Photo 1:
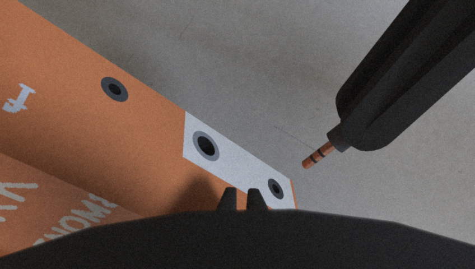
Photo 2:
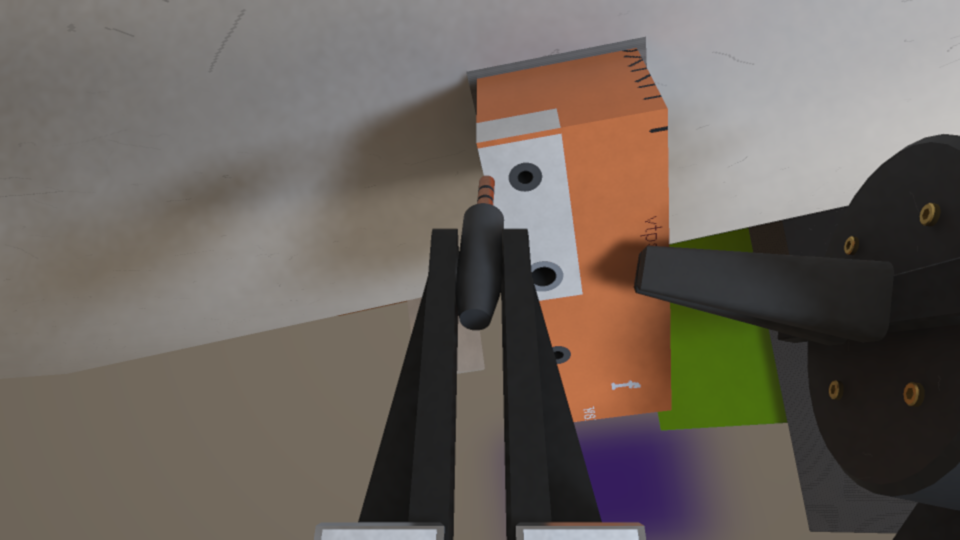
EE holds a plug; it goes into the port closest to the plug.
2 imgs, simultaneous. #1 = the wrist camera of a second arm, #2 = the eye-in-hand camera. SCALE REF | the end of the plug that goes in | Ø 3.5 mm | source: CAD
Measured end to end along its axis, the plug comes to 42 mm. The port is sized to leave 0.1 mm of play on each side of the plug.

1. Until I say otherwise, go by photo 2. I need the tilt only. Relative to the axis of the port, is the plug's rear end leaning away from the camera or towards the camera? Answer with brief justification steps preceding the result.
Tip at (487, 180)
30 mm back along its center line: (479, 272)
If it were straight, that would be at (488, 267)
The difference has a component of 5.0 px away from the camera
At about 4.15 px/mm, that's 5.0 / 4.15 = 1.2 mm
Its rear end leans asin(1.2 / 30) = 2° that way, so its tip points towards the camera
=> Away
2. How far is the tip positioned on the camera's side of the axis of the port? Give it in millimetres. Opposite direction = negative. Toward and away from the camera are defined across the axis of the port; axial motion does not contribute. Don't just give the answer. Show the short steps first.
Photo 2: tip at (487, 180), port at (525, 177)
Photo 1: tip at (304, 166), port at (275, 188)
Let g be the gap along the axis, d the offset away from photo 2's camera, and s the offset to the right in photo 2
s ≈ -8.8 mm
In photo 2 it looks -0.2 mm out along the axis: 0.53 g + 0.85 d + 0.05 s = -0.2
In photo 1 it looks 12.8 mm out along the axis: 0.89 g - 0.3 d - 0.36 s = 12.8
Solving: g = 9.0 mm, d = -5.3 mm
=> 5.3
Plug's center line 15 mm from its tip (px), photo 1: (337, 140)
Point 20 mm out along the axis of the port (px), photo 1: (322, 158)
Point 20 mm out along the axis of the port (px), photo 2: (530, 227)
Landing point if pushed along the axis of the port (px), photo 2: (486, 159)
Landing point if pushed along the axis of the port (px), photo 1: (284, 178)
